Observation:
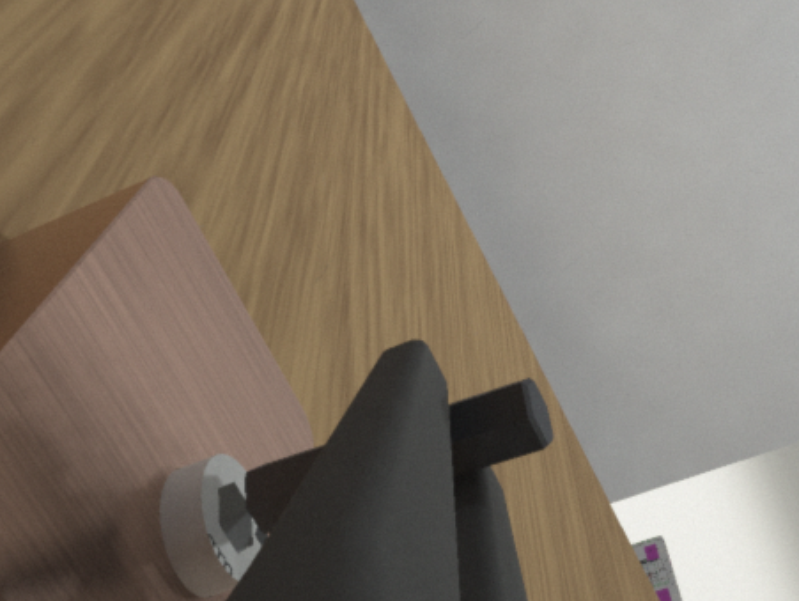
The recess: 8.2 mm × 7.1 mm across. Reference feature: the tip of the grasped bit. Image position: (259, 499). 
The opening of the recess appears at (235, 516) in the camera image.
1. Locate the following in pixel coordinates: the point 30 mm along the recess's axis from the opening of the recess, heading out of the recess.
(487, 427)
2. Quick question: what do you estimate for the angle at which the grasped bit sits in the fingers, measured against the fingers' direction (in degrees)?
85 degrees
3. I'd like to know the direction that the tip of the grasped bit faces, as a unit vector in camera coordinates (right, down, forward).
[-0.89, 0.36, 0.27]
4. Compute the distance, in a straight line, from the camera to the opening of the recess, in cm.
11.5 cm
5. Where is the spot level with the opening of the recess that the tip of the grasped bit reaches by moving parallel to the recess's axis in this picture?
(231, 510)
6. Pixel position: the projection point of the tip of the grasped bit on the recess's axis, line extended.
(264, 506)
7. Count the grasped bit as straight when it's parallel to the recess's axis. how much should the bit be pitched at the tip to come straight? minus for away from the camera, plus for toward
+4°
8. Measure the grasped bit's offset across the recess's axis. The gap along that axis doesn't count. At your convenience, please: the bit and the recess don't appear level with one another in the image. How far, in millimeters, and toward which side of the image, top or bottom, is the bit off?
Toward the top, 1 mm
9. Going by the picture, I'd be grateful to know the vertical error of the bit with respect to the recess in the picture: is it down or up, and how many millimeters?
Up, 1 mm
